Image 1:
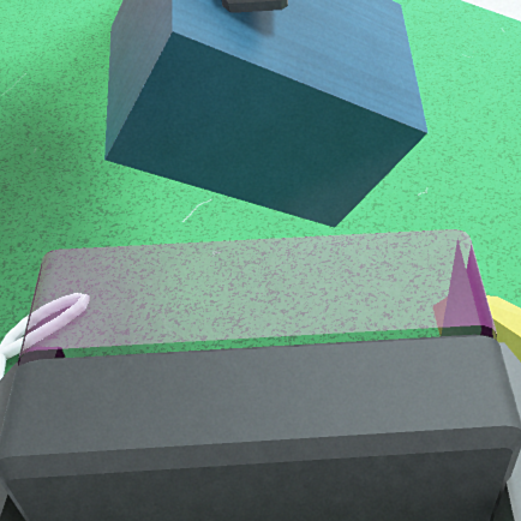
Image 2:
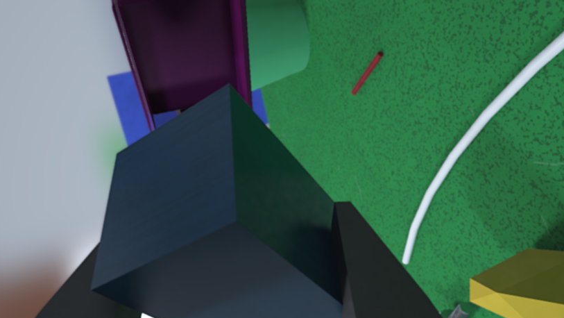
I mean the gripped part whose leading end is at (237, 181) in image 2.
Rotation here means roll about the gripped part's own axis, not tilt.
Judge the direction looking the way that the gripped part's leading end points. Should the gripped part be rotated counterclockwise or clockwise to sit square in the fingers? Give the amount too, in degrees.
clockwise, 31.3°
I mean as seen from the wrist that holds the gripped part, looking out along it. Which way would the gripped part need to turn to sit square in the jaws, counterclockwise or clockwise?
clockwise
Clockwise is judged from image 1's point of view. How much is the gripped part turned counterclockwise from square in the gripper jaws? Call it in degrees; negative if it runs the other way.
-31.3
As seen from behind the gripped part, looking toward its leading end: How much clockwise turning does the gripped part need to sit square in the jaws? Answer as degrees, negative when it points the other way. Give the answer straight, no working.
31.3
